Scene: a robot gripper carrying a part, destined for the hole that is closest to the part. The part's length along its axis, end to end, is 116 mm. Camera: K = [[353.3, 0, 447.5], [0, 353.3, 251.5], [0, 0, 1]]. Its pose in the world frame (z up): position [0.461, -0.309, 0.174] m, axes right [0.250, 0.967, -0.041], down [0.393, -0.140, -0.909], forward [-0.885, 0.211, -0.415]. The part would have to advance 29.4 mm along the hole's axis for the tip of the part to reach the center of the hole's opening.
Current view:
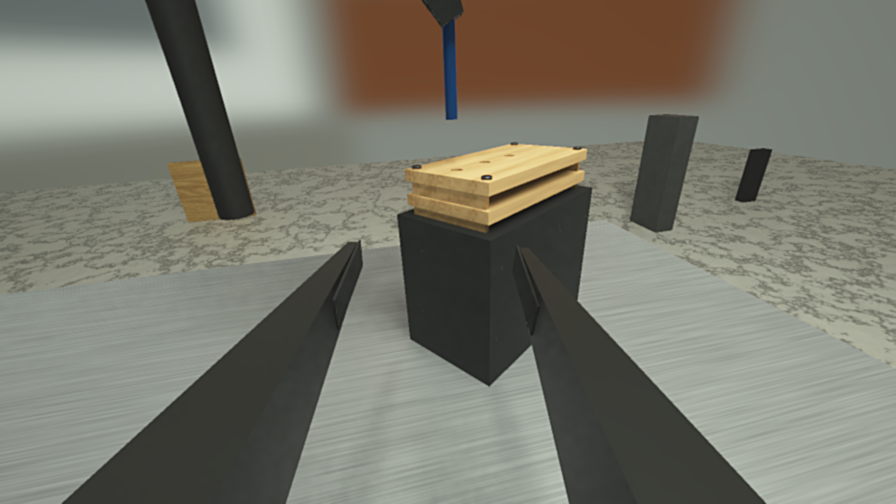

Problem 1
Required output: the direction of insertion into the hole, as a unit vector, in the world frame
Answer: [0.00, 0.00, -1.00]
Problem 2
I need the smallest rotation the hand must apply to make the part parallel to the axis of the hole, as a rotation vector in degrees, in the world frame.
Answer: [0, -2, 0]
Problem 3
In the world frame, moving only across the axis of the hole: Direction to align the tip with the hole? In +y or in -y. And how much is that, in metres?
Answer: +y, 0.001 m
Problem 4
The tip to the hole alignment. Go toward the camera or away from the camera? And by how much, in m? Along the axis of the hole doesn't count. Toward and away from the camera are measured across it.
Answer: Hard to tell from this view: somewhere between 0.013 m toward and 0.001 m away. A closer look or another angle would help.
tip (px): (451, 119)
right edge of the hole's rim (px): (462, 169)
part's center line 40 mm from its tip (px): (448, 41)
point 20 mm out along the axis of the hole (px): (455, 136)
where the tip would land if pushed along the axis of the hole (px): (453, 168)
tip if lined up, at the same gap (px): (455, 119)
